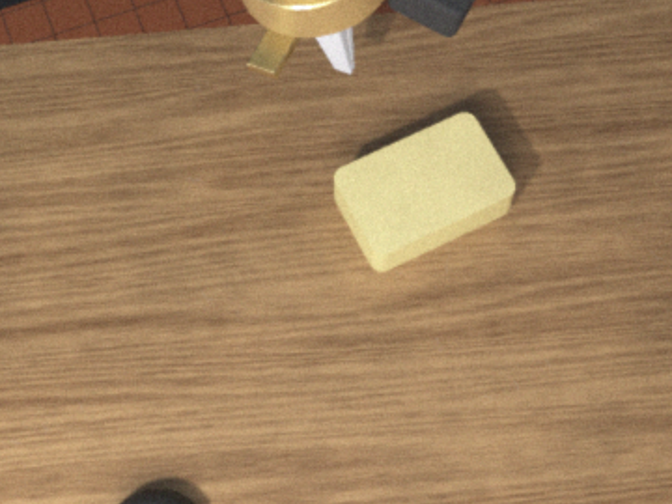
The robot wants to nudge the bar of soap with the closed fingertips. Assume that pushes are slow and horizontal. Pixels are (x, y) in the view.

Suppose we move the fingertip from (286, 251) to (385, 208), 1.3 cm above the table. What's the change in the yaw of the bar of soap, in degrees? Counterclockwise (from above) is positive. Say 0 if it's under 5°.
0

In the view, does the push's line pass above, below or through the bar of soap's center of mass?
Through it

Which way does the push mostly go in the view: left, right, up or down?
right
